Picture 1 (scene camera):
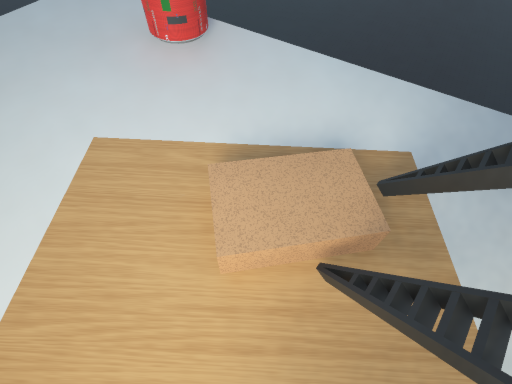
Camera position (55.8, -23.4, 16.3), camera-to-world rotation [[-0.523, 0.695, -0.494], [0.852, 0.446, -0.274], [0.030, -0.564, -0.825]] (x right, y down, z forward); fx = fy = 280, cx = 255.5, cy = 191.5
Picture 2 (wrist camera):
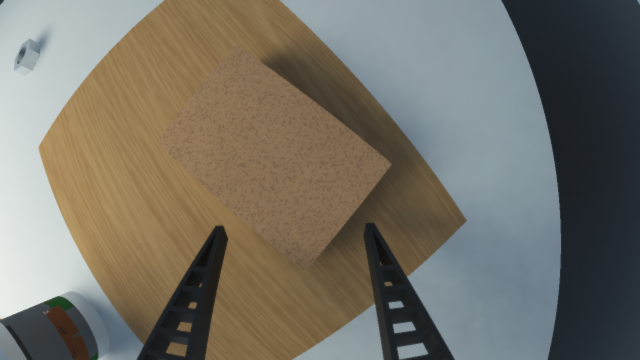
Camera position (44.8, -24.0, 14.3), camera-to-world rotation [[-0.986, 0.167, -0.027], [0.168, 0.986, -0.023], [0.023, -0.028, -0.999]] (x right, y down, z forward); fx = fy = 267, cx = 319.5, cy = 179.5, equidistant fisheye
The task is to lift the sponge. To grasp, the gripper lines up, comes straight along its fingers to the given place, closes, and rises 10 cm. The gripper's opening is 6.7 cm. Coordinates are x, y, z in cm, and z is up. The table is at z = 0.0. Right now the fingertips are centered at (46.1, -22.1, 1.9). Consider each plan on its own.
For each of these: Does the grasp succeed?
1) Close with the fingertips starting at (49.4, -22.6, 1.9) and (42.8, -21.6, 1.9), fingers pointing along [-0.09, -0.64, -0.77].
No.
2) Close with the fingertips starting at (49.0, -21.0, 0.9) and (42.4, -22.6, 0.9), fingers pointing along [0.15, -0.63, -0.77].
No.
